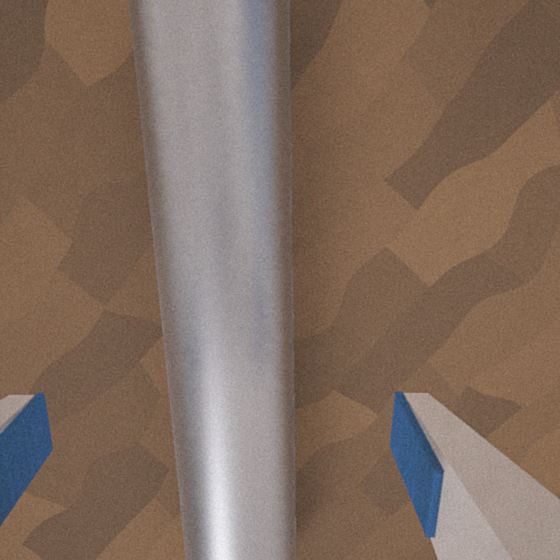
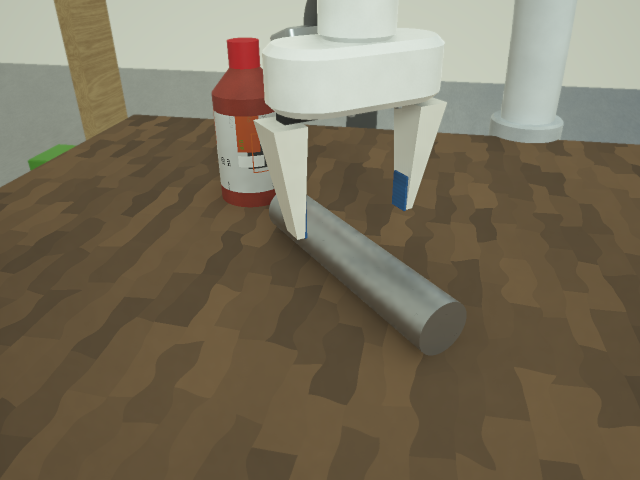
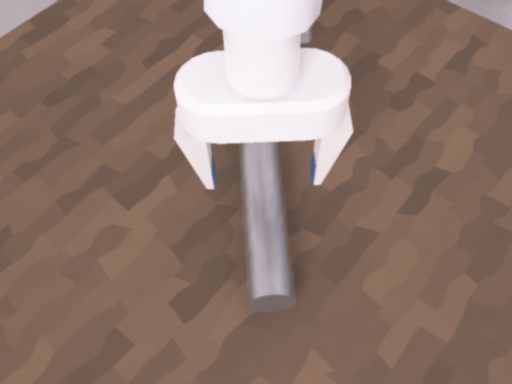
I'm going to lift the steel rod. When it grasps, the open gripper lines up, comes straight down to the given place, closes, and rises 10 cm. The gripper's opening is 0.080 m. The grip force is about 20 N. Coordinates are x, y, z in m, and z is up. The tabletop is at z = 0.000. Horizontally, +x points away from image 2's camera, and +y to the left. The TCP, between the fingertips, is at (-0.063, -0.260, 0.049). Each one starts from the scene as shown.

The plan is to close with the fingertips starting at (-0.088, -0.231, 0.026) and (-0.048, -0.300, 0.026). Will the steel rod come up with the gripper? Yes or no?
No

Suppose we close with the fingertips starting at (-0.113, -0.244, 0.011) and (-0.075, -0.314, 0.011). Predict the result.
It swings in the fingers, since they grip too far from its center of mass.

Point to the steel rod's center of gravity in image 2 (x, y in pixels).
(351, 257)

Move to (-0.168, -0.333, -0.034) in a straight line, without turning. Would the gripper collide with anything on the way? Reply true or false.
true
